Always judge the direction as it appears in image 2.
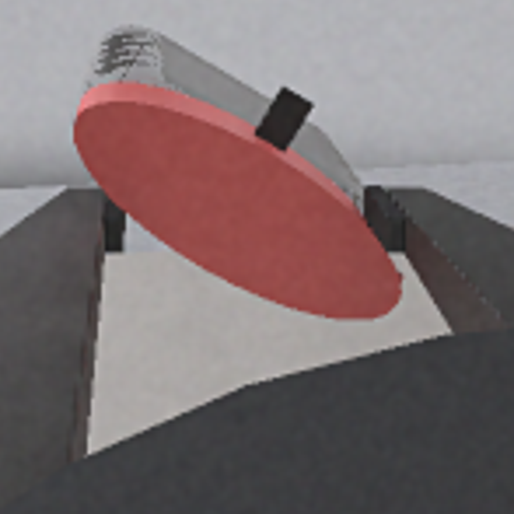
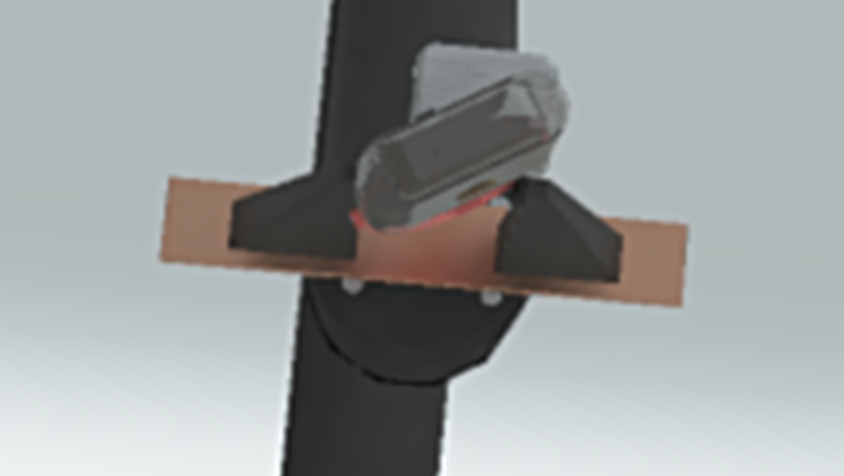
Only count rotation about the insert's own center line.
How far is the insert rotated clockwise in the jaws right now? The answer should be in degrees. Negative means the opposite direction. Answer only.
-31
